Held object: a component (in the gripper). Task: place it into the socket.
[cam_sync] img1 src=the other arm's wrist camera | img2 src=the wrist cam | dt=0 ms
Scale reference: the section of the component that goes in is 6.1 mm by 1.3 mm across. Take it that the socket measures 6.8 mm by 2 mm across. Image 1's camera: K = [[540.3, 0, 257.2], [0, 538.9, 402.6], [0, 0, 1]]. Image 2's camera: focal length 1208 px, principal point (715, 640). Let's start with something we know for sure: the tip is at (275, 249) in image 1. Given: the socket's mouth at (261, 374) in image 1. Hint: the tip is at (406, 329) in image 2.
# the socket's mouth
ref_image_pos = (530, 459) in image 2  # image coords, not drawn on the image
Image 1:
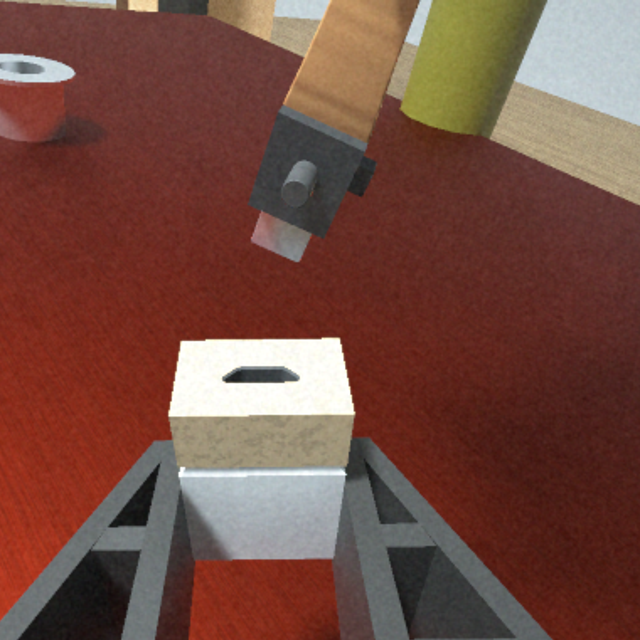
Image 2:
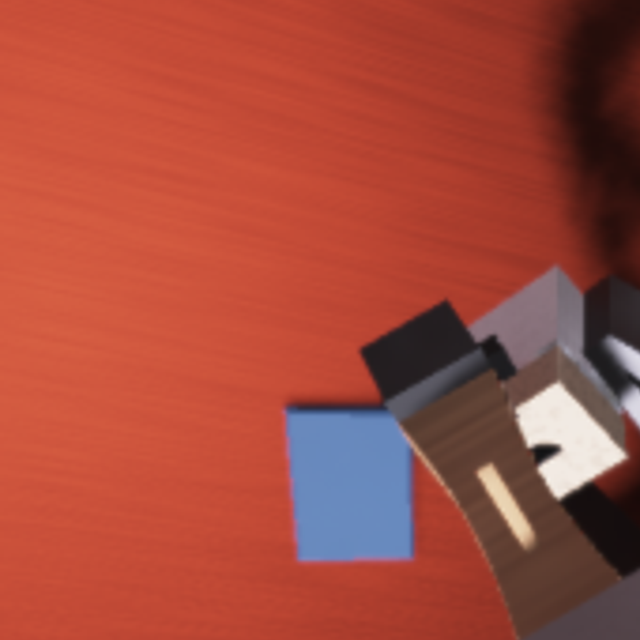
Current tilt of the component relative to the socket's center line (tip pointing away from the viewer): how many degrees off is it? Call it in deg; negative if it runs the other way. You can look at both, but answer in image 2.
8
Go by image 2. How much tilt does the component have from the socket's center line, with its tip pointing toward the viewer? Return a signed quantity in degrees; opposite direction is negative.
-8
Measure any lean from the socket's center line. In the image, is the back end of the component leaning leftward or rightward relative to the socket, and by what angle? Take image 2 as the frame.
Rightward, 18°
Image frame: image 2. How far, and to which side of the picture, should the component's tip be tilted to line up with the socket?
18° to the right
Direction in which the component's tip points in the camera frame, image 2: [-0.42, -0.60, 0.68]
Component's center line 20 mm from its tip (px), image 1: (349, 66)
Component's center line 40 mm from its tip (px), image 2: (556, 585)
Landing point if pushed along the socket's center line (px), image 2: (409, 312)
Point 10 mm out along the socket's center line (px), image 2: (528, 523)
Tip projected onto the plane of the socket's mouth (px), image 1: (275, 272)
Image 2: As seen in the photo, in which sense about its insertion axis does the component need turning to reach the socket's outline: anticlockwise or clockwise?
anticlockwise
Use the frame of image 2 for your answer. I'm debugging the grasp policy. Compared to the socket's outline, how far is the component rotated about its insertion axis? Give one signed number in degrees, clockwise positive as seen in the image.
15°
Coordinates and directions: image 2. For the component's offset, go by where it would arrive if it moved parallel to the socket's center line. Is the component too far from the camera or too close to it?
Too close to the camera, by 15.0 mm.
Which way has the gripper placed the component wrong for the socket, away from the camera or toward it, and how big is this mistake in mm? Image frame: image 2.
Toward the camera, 15.0 mm.
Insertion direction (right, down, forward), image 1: [0.01, 0.74, 0.67]
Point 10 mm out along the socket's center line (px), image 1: (259, 278)
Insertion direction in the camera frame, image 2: [-0.09, -0.71, 0.70]
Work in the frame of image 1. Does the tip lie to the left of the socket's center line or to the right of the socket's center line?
Right
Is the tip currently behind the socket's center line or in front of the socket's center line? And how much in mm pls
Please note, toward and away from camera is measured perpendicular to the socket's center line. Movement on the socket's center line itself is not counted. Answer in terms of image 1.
Behind, 19.4 mm
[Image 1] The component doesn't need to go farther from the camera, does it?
No, it doesn't.
